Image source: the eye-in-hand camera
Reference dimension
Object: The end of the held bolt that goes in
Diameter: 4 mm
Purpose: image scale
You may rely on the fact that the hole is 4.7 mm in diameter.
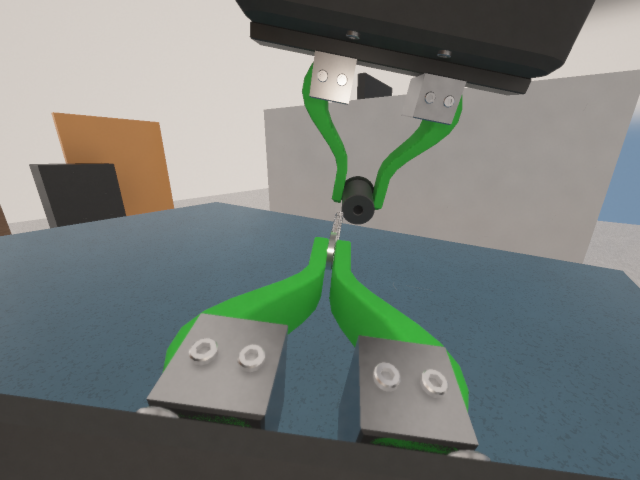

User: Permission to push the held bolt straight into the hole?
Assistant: No. Tilt the held bolt's rear end 3 deg to the right and 2 deg further from the camera, pivoting on its tip. Move the held bolt 9.0 mm to the right and 1.3 mm nearer to the camera. Then slide it straight in.
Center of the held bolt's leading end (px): (339, 214)
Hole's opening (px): (358, 210)
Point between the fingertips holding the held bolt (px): (331, 251)
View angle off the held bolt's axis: 24 deg
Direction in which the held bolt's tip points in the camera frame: [0.12, -0.49, 0.86]
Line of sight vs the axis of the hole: 25 deg
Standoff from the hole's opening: 2.2 mm
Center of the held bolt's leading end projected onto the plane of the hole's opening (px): (339, 212)
